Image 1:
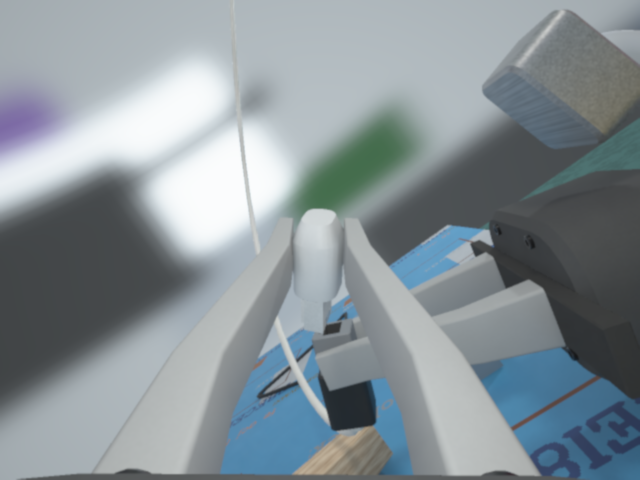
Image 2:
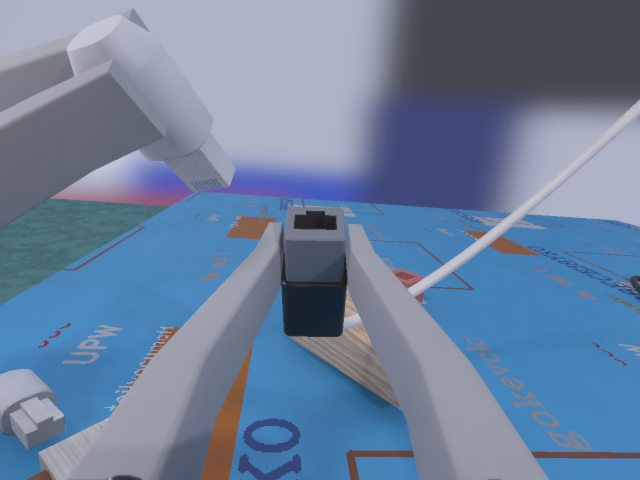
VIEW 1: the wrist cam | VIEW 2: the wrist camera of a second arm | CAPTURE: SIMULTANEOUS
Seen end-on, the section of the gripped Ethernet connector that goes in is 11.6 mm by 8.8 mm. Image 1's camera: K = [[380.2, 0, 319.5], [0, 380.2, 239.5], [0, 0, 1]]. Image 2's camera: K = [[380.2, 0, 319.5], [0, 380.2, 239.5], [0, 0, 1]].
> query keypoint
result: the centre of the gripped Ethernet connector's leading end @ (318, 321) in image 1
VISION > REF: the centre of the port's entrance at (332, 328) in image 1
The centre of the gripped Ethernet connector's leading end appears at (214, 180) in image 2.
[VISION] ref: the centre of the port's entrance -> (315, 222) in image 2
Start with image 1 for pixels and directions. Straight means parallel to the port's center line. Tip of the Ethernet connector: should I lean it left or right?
Right.

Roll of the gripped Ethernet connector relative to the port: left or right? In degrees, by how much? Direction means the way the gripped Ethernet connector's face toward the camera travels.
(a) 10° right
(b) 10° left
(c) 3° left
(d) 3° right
b

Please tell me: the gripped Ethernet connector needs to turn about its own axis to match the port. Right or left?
right

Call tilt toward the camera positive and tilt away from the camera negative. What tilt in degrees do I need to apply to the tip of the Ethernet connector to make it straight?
+24°

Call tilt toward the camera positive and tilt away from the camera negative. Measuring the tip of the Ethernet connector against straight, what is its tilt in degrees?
-24°

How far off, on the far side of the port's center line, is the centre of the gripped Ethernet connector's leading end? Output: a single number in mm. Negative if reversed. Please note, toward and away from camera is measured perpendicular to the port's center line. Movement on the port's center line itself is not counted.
-27

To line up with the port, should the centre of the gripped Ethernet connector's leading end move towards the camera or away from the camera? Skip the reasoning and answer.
away
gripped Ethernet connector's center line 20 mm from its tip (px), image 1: (318, 274)
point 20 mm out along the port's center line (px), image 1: (321, 284)
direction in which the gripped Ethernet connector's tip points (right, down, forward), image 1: [-0.01, 0.87, 0.49]
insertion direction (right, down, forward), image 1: [0.24, 0.96, 0.12]
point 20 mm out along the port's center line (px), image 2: (316, 158)
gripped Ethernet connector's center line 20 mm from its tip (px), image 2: (166, 121)
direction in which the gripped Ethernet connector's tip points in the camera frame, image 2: [0.32, 0.54, 0.78]
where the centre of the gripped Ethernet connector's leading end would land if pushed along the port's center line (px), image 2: (221, 222)
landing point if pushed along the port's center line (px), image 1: (327, 356)

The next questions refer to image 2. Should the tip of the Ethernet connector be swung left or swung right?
It should be swung left.

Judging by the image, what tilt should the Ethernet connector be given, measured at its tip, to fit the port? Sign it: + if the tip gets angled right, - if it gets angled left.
-22°

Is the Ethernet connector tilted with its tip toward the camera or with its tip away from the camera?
It's tilted 14° with its tip away from the camera.

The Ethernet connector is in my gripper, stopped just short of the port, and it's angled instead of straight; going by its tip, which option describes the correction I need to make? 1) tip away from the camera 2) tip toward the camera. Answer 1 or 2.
2
